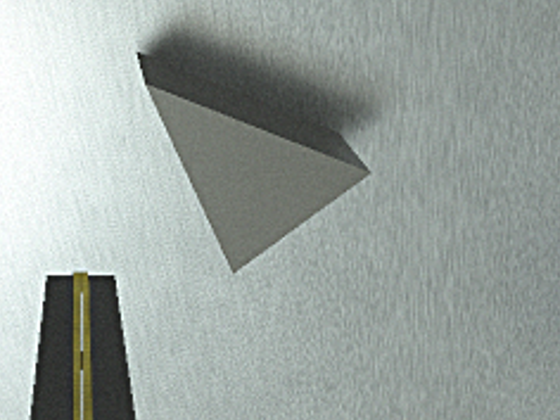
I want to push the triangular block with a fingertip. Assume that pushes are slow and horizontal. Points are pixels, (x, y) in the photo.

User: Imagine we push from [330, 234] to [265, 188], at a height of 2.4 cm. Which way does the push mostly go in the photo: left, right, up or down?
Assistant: left

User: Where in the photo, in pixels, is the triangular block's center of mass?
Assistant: [240, 159]

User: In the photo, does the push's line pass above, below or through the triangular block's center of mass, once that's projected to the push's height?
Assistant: Through it

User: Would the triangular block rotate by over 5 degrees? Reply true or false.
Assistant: false
